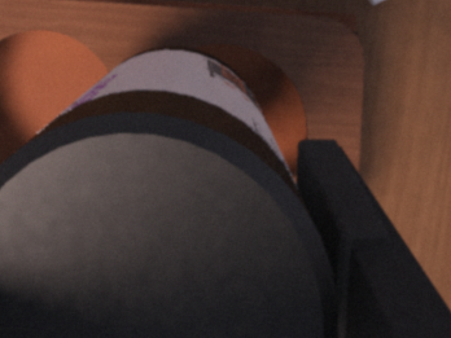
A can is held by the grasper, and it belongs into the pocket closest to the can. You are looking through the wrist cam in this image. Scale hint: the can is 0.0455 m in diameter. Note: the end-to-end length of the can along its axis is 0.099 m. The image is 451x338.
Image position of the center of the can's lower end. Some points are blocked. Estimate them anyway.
(173, 134)

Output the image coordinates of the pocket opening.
(221, 129)

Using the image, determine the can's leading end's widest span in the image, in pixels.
164 px

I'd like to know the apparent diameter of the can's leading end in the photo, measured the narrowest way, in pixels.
159 px

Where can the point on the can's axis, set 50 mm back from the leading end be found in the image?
(161, 191)

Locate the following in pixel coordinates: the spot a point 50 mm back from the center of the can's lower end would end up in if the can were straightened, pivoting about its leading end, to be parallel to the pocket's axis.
(153, 188)

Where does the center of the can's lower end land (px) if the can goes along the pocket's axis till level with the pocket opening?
(178, 123)

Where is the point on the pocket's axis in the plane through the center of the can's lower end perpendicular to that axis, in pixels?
(220, 140)

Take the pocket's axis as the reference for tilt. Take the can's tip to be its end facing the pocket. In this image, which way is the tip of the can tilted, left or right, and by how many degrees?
Left, 2 degrees

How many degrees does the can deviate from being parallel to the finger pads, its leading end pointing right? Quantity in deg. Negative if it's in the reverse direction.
5

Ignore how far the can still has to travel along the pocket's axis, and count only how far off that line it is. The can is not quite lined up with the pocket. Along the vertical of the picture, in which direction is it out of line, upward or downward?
Upward

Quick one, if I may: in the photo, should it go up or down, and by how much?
Down, 1.4 mm

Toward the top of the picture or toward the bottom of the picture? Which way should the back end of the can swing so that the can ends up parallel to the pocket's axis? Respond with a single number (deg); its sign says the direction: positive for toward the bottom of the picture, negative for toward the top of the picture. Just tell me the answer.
-1

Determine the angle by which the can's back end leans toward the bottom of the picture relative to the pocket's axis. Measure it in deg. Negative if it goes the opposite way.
1
